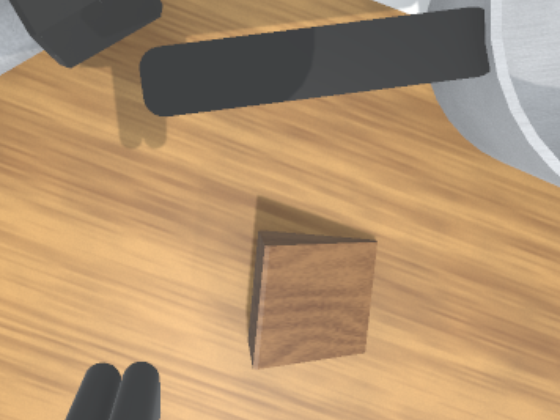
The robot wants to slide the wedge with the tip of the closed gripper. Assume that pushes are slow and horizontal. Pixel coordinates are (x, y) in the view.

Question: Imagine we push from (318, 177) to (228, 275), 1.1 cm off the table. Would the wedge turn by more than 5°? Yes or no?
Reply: Yes
